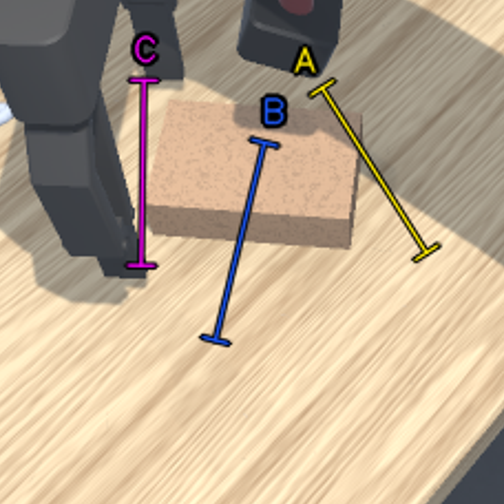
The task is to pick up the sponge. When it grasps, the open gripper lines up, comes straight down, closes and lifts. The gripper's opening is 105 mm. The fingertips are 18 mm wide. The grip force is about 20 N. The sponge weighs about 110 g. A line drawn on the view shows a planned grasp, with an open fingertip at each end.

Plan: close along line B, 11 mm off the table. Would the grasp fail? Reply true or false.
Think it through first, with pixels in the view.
Open fingertips: (215, 340) and (264, 142)
Way in: a finger hits the sponge at (242, 121).
Answer: true
